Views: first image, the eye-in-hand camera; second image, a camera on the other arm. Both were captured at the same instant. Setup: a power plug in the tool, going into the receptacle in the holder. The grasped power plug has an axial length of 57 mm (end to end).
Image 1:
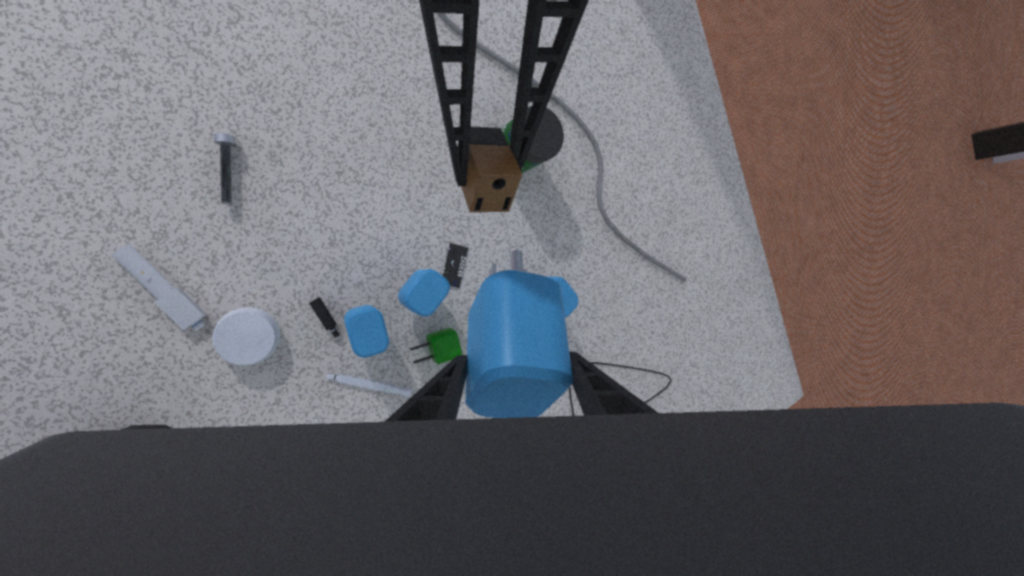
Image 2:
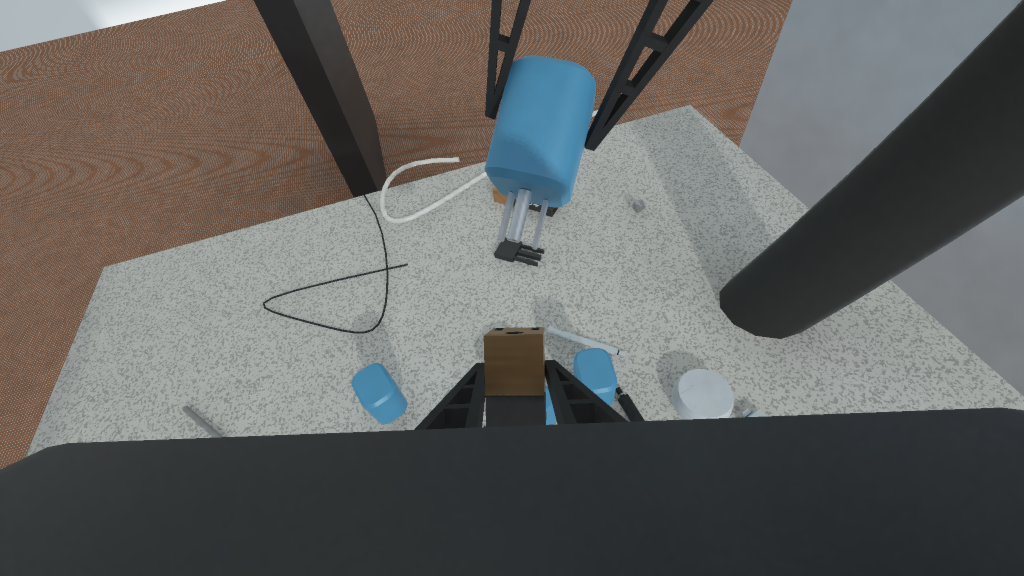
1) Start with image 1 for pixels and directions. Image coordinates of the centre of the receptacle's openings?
[495, 194]
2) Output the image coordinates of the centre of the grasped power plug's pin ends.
[511, 262]
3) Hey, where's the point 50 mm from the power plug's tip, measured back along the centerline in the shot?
[516, 380]
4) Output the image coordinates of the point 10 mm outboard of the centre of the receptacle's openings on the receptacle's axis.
[502, 211]
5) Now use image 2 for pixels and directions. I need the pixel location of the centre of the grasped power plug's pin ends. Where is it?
[515, 243]
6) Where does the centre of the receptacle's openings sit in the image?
[515, 330]
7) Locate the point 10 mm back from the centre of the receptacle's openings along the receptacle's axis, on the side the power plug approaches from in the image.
[515, 300]
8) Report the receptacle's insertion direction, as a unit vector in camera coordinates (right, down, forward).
[0.03, 1.00, 0.01]
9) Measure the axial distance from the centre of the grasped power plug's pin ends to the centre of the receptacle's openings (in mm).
30 mm
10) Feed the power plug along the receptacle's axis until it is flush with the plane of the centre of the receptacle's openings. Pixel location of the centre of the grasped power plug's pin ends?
[517, 328]
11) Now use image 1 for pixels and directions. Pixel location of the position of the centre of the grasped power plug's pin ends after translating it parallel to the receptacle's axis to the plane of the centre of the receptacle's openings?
[491, 208]
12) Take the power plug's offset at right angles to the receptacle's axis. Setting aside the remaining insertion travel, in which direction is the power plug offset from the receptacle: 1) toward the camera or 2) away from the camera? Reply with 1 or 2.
2
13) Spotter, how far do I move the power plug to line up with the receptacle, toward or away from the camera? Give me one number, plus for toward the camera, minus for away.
+7 mm
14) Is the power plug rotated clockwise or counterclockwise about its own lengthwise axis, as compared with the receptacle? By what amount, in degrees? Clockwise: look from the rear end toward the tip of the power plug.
clockwise, 3°
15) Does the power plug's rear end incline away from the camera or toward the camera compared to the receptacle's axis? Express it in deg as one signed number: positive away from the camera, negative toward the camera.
-7
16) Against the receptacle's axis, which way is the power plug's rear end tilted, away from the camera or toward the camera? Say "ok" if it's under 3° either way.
toward
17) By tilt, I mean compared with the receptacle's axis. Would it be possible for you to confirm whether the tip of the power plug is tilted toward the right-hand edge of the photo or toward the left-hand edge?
It is tilted toward the right-hand edge.
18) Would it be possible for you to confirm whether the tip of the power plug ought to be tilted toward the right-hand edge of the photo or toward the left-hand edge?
It ought to be tilted toward the left-hand edge.
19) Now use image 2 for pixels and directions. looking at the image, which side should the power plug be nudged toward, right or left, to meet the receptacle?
left
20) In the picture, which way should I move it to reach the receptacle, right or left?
left
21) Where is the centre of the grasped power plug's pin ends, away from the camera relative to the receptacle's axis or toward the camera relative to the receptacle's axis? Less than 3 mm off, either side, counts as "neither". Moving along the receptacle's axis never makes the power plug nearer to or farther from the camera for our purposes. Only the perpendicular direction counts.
away
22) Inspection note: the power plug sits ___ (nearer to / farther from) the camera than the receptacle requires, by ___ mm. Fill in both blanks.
Farther from, 8 mm
